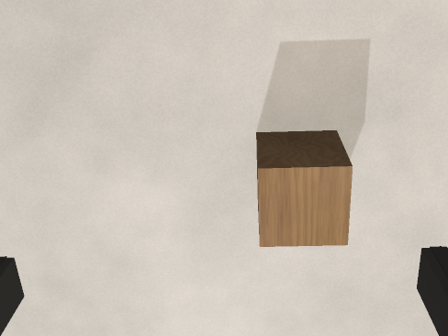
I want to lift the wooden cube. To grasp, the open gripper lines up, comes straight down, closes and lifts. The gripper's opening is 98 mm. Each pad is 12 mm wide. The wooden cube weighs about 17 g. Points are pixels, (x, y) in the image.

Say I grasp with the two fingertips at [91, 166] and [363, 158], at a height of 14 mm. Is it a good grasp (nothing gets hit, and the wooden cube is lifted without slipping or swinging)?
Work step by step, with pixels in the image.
Way in: clear.
The fingers overlap it by 17 mm from their tips.
Width at the pads: 31 mm
Once gripped, the pads press on it about 5° from head-on.
Weight: about 17 g
Center of mass: [299, 186], 12 mm horizontally from the middle of where it's gripped
The pads can hold that.
Answer: Yes
